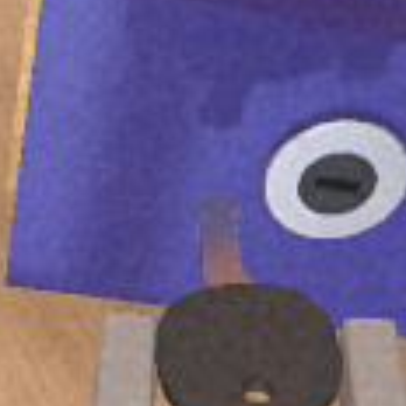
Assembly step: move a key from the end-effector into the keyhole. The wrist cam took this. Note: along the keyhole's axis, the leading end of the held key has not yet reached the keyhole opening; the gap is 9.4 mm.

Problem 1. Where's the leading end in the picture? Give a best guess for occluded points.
(214, 199)
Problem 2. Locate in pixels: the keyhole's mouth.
(337, 184)
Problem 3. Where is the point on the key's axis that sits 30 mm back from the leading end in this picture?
(245, 345)
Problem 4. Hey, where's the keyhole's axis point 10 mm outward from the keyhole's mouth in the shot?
(346, 225)
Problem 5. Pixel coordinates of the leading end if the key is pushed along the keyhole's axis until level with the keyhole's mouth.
(211, 161)
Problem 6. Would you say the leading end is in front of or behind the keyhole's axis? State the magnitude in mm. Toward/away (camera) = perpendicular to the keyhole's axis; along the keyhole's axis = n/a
In front, 9.5 mm
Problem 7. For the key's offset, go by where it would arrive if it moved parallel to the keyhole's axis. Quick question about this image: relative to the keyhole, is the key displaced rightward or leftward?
It's displaced leftward.
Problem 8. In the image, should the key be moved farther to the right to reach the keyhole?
Yes
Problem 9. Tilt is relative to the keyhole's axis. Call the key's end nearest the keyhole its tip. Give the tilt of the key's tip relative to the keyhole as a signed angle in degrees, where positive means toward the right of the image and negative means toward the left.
-4°
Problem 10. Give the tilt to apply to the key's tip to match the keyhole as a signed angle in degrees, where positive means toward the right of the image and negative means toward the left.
+4°
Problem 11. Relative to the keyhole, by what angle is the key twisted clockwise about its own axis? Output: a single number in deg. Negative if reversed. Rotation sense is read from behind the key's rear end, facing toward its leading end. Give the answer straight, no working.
-12
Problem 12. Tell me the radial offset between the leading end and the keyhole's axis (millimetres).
21.3 mm
